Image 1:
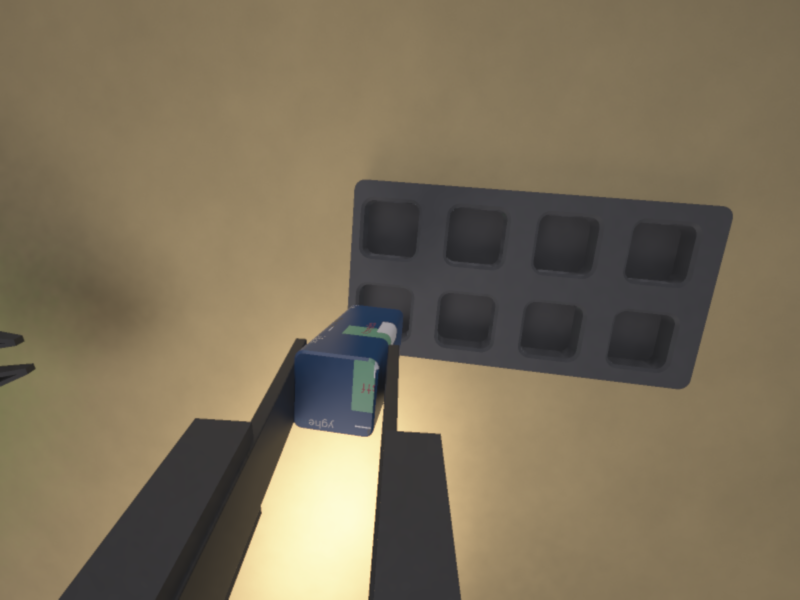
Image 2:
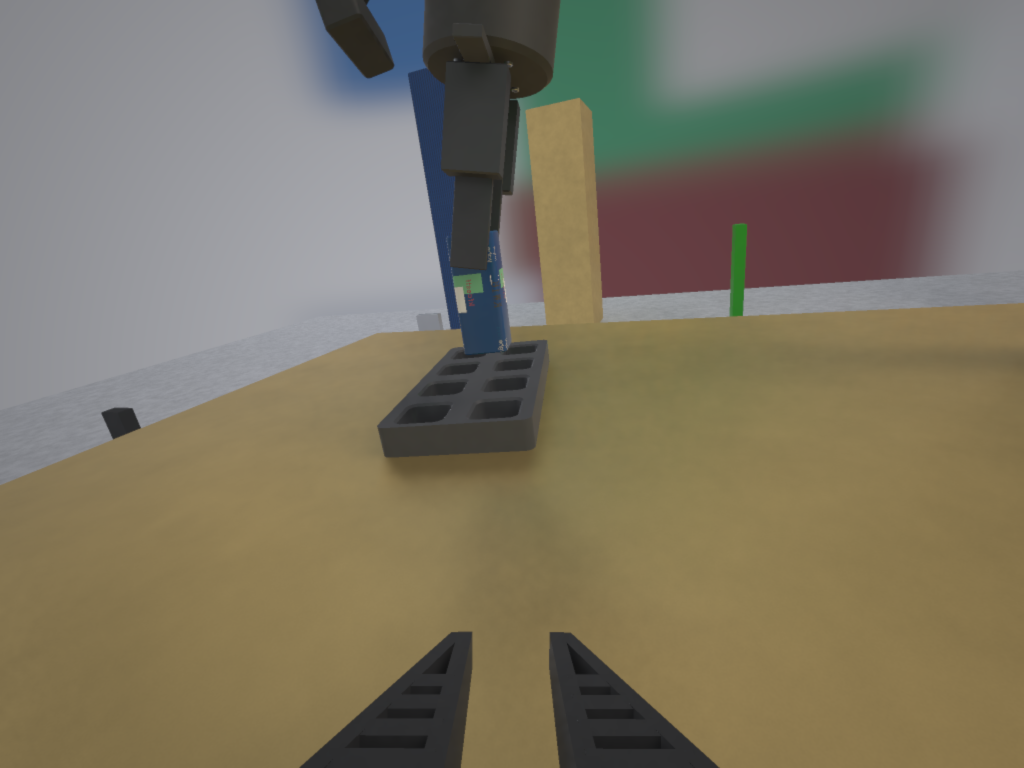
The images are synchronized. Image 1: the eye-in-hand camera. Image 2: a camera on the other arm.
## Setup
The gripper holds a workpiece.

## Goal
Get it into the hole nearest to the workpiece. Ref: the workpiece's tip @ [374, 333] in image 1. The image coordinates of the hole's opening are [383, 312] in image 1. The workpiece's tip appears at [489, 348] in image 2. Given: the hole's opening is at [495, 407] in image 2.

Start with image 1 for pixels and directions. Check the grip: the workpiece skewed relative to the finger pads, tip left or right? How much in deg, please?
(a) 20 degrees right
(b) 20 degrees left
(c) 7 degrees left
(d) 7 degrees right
d
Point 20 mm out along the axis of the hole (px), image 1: [378, 320]
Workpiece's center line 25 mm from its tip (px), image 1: [365, 347]
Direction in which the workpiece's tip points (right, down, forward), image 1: [0.12, -0.19, 0.97]
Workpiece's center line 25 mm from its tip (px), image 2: [484, 313]
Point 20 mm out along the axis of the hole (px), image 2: [491, 382]
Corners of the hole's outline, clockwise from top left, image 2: [476, 400], [521, 397], [516, 415], [466, 419]
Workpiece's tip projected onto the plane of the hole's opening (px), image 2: [497, 406]
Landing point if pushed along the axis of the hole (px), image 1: [387, 314]
